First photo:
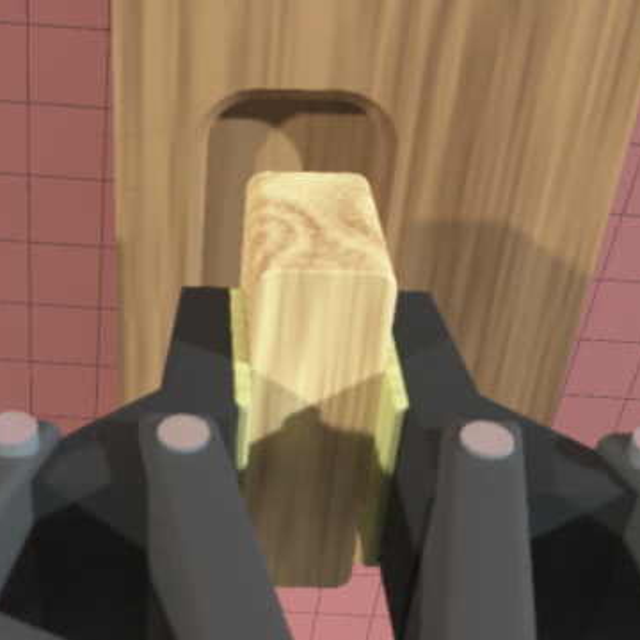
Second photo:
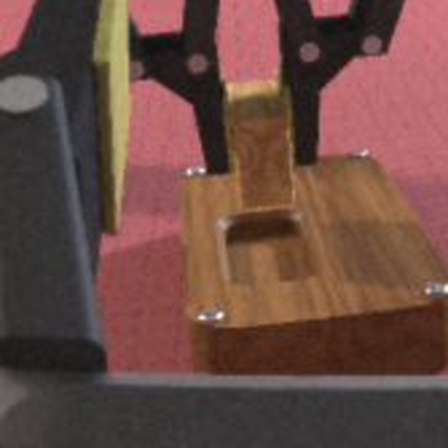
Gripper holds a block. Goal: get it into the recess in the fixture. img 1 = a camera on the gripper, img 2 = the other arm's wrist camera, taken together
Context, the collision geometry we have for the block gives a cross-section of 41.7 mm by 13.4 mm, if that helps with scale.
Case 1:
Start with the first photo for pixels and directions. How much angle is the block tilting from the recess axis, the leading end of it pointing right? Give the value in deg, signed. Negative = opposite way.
0
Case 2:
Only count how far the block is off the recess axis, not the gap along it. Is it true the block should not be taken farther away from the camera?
No
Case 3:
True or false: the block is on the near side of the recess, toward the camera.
True
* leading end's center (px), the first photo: [293, 334]
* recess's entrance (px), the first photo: [282, 286]
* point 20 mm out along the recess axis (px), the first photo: [293, 373]
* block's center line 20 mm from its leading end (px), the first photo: [307, 438]
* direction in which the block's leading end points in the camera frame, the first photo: [0.02, -0.61, 0.79]
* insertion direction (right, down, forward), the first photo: [0.02, -0.61, 0.79]
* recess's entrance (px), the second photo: [267, 244]
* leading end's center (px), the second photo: [261, 180]
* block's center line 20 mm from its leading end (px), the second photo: [254, 104]
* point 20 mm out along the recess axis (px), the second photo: [260, 169]
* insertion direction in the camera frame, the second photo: [0.10, 0.97, 0.22]
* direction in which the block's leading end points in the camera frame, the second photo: [0.10, 0.97, 0.22]
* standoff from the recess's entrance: 16.2 mm
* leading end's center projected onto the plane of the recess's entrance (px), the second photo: [266, 240]
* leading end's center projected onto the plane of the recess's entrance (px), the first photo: [284, 267]
